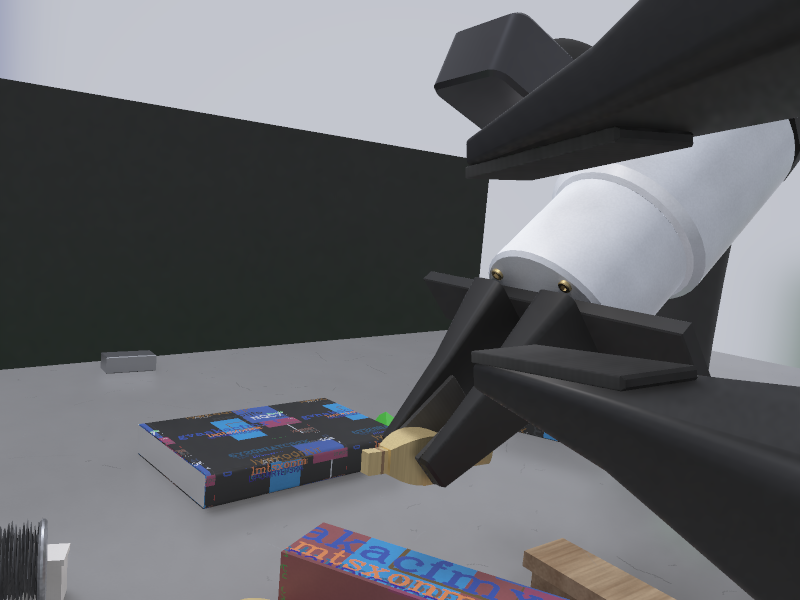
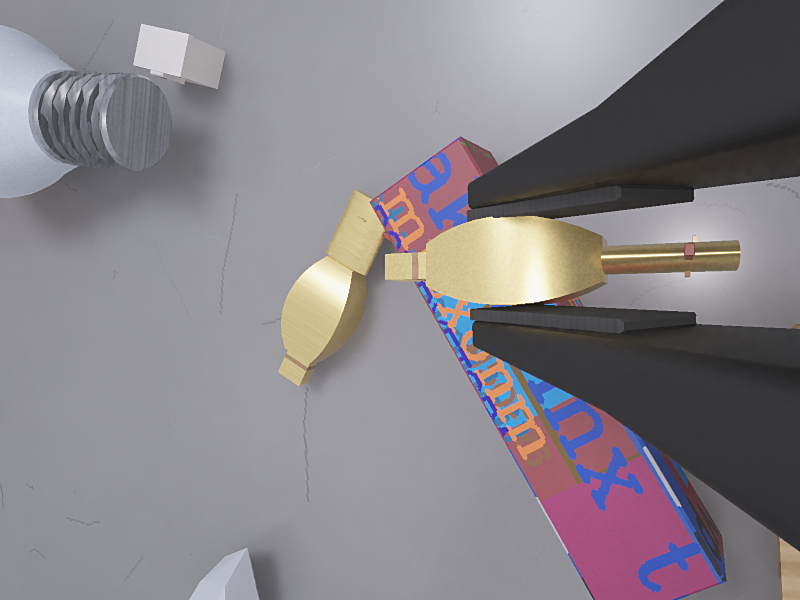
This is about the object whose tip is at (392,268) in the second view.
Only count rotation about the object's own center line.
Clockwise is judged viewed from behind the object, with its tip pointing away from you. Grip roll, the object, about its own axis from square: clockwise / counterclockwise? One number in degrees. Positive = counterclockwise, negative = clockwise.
-4.4
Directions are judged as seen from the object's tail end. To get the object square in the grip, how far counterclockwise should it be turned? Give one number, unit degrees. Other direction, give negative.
4.4
